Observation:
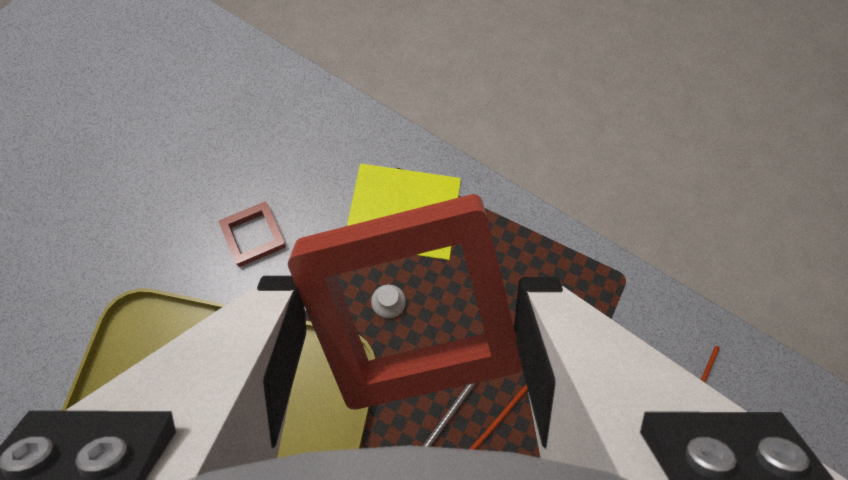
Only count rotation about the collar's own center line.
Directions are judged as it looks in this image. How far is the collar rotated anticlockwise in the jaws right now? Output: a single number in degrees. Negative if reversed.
16
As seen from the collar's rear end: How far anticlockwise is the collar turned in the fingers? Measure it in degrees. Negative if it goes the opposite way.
16
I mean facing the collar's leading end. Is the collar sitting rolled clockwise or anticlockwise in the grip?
Clockwise
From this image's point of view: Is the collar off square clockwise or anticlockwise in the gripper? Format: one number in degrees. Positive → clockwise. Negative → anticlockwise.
-16
